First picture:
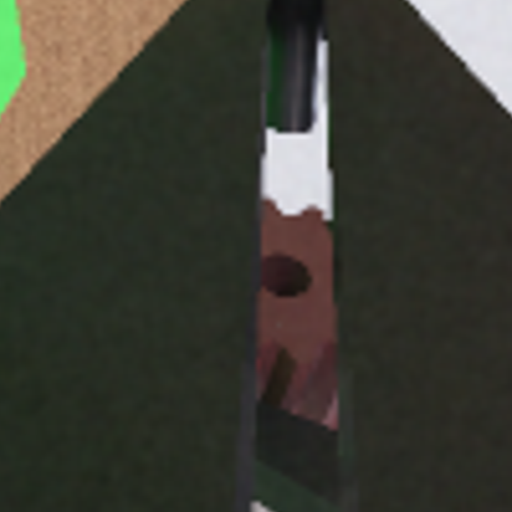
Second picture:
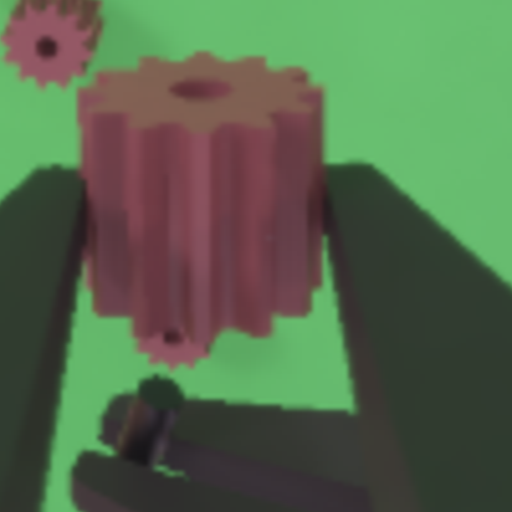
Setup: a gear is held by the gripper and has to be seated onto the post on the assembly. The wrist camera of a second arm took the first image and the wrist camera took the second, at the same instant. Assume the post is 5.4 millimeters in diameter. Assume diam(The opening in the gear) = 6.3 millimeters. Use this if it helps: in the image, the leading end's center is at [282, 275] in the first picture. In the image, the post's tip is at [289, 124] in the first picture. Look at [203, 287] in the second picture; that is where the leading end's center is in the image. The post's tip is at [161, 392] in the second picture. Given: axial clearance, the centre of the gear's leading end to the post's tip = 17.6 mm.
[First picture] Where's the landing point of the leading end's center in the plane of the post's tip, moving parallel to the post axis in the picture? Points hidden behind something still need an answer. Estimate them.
[291, 125]
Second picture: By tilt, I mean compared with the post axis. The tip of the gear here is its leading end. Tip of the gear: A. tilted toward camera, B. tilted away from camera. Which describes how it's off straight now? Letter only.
A
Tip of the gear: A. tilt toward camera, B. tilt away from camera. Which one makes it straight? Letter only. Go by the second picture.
B
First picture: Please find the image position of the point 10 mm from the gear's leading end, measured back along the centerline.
[263, 332]
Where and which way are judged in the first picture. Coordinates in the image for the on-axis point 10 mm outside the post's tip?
[284, 211]
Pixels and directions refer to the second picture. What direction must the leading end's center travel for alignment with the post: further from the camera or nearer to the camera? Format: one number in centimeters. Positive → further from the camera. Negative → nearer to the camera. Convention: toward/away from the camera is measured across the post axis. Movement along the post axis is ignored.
0.02
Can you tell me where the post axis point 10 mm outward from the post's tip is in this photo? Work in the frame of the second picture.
[182, 333]
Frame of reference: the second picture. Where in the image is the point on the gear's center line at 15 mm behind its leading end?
[202, 154]
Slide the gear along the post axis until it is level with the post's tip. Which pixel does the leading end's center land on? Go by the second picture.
[163, 394]
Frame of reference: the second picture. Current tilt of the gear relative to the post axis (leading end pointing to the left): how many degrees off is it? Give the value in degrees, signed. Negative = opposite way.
-18
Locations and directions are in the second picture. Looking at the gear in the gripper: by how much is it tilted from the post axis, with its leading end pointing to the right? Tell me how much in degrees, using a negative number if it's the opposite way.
18
